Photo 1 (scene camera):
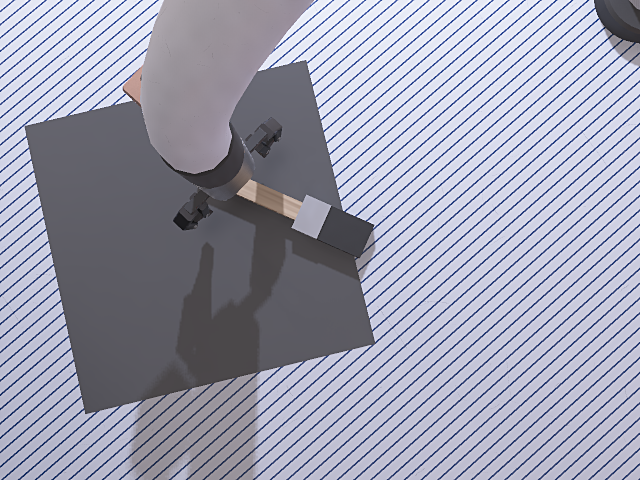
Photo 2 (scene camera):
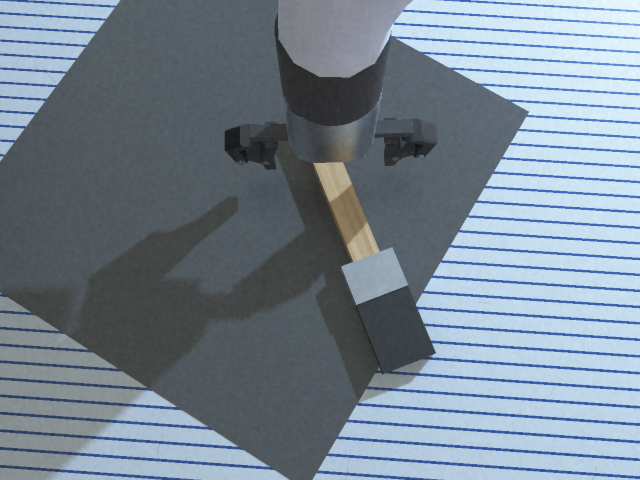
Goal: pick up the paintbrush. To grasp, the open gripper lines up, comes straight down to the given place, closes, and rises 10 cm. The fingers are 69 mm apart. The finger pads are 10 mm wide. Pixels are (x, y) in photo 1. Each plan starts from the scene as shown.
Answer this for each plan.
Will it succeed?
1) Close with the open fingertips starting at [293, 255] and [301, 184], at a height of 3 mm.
Yes
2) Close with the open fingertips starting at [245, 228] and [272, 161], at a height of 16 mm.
No
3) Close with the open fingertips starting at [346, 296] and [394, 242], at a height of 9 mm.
No
